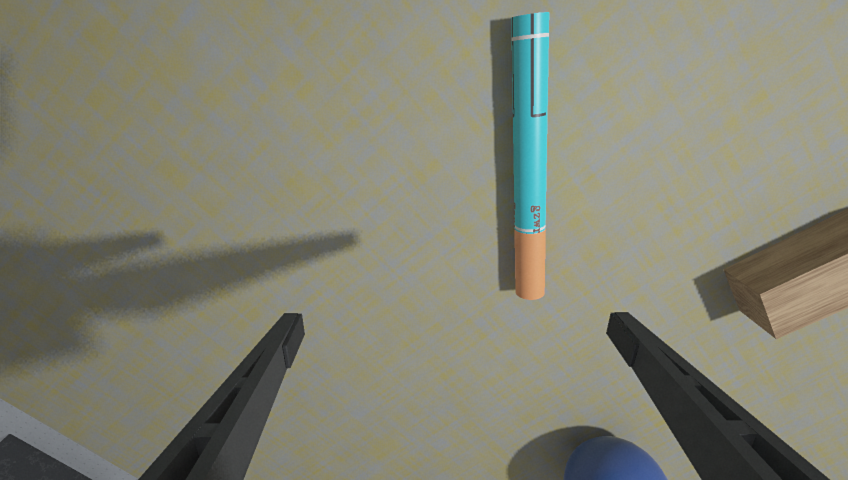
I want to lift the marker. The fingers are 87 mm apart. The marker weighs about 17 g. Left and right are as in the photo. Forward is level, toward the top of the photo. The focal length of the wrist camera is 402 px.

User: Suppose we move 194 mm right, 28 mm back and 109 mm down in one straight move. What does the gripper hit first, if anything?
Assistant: The block
